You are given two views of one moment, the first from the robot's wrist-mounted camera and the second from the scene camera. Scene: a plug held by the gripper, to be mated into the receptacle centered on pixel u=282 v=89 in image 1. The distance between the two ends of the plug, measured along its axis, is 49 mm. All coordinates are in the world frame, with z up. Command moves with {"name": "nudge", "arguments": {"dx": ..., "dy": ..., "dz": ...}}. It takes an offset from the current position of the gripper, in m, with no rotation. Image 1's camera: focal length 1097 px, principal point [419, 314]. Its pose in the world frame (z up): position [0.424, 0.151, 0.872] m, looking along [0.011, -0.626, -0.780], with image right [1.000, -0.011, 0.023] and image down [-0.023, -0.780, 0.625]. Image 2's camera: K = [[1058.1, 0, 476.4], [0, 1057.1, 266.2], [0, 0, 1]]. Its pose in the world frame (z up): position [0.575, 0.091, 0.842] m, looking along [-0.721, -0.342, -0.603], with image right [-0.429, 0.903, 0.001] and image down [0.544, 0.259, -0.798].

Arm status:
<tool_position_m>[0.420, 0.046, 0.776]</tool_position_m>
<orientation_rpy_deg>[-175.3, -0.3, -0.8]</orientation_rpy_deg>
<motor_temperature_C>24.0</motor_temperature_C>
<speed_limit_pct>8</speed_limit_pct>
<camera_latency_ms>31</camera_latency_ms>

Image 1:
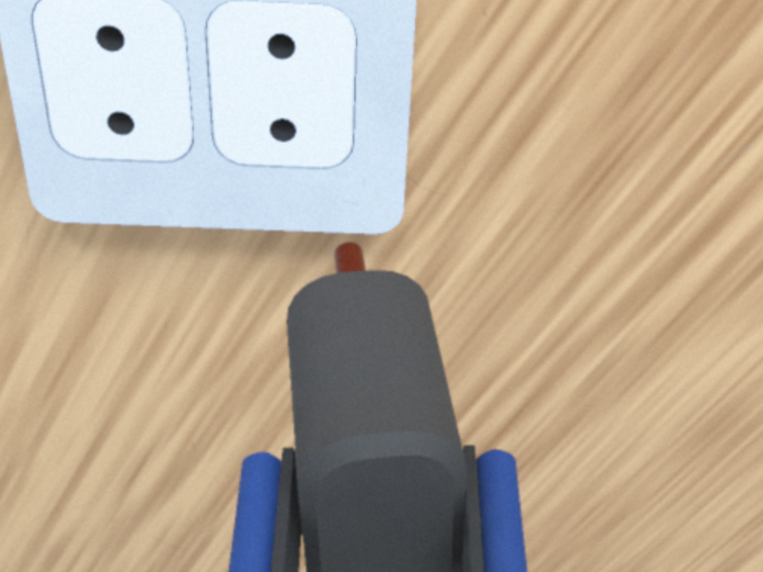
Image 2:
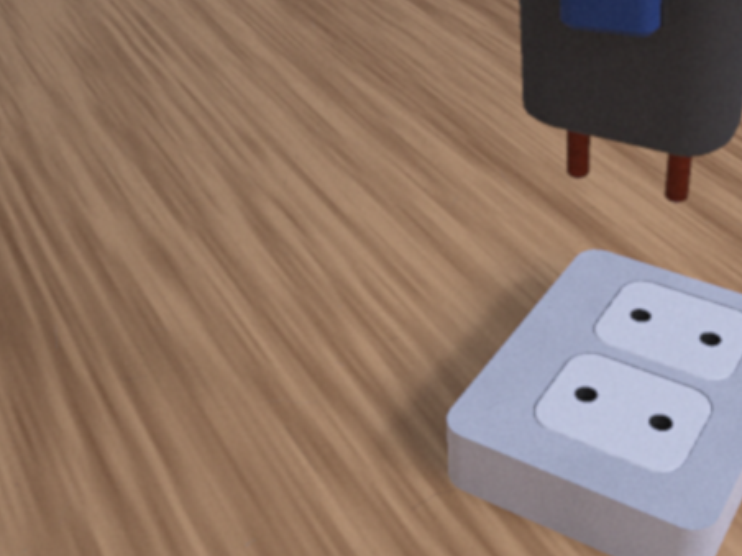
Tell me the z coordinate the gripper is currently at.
0.776 m
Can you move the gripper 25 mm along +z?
{"name": "nudge", "arguments": {"dx": 0.000, "dy": 0.000, "dz": 0.025}}
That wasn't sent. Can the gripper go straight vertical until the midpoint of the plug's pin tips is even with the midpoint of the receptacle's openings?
{"name": "nudge", "arguments": {"dx": 0.000, "dy": 0.000, "dz": -0.071}}
